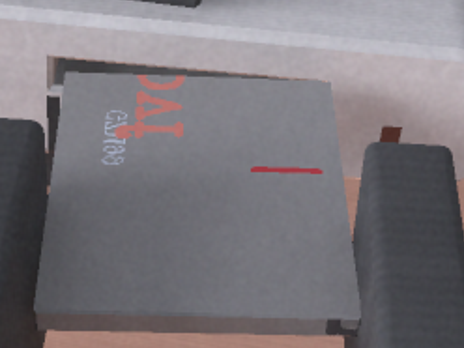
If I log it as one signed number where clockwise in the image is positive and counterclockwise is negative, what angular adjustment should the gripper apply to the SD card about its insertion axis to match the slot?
2°
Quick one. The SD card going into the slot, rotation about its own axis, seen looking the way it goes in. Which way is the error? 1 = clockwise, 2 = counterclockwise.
2
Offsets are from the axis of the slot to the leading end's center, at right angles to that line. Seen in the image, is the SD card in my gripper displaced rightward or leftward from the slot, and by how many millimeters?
Rightward, 1 mm
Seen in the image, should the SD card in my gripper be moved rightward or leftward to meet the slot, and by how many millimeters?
Leftward, 1 mm
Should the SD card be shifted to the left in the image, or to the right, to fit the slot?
It should be shifted to the left.
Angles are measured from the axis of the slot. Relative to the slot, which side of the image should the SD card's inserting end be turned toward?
Right
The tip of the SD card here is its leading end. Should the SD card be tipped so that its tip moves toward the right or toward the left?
Its tip should move toward the right.
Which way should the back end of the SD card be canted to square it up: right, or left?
It should be canted left.
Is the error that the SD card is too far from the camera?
No
